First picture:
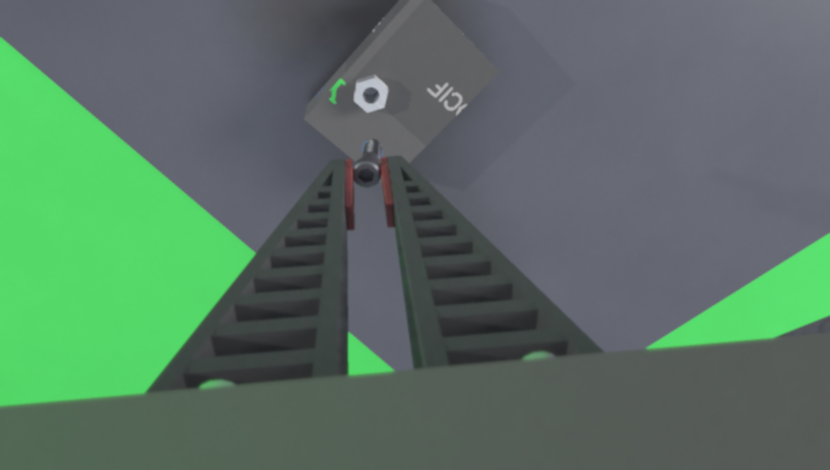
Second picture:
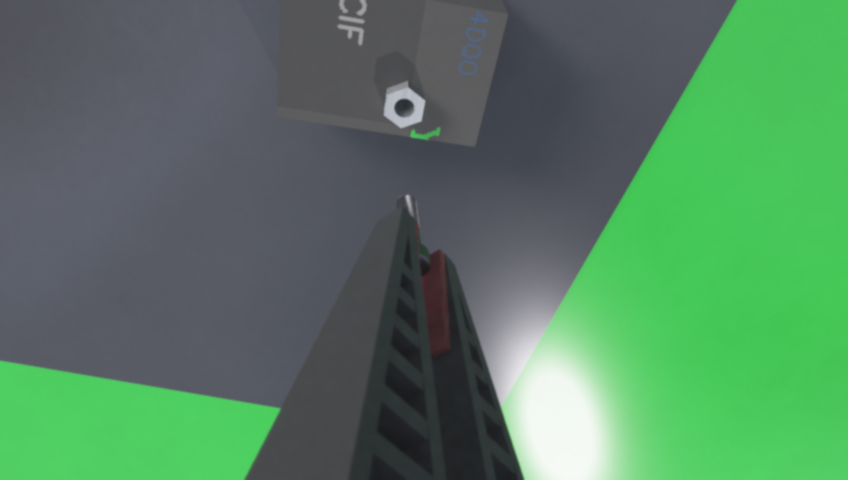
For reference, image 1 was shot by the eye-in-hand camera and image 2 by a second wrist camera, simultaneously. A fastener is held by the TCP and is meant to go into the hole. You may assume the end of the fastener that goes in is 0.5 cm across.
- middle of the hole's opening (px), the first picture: (371, 95)
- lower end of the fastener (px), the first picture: (373, 146)
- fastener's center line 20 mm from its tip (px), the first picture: (367, 172)
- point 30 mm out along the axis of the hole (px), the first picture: (374, 120)
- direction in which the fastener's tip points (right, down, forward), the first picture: [0.03, -0.48, 0.87]
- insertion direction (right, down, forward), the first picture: [-0.10, -0.49, 0.87]
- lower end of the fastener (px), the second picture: (406, 202)
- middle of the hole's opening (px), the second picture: (404, 108)
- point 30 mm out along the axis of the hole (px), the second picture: (403, 153)
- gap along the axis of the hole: 53.6 mm
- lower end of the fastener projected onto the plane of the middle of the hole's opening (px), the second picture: (407, 110)
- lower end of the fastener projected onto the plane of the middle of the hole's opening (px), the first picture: (368, 96)
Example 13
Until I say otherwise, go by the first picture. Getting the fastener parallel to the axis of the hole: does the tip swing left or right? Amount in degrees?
left, 7 degrees
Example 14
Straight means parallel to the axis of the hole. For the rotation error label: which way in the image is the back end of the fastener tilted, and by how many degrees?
Left, 7°
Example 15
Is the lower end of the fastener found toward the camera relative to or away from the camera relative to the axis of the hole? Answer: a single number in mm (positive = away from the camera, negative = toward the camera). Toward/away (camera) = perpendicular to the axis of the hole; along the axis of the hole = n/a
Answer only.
0.3
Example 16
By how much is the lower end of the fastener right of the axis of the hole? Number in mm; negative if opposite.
-1.1
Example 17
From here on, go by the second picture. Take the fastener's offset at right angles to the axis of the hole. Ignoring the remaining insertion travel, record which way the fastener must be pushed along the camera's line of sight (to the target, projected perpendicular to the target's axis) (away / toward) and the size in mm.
Toward, 0.6 mm
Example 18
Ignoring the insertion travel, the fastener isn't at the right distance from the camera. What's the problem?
It's too far from the camera.
